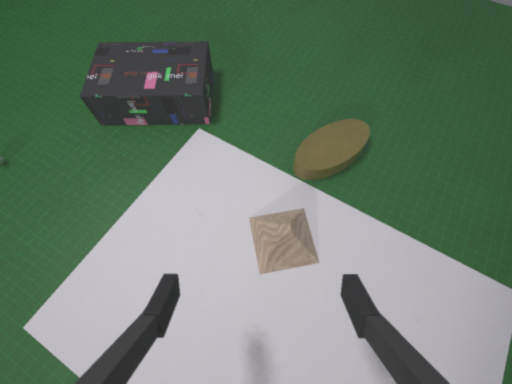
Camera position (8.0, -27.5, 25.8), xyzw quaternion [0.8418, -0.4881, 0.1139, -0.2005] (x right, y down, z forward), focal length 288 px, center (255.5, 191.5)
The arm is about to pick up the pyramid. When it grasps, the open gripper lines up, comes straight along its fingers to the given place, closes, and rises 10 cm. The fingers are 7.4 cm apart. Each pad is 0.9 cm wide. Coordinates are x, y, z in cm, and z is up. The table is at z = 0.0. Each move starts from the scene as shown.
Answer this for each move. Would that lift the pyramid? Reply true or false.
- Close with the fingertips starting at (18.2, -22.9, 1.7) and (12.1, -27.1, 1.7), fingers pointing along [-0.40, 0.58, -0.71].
false
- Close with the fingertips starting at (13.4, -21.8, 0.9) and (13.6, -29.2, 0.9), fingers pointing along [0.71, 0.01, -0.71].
false
